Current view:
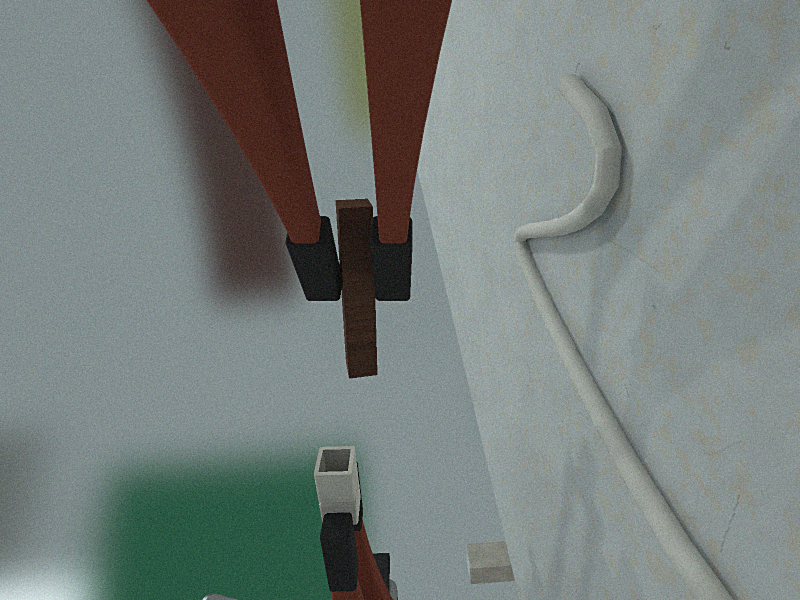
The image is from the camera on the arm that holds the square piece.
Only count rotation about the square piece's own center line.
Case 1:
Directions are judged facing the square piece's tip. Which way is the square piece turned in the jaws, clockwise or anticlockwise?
Clockwise
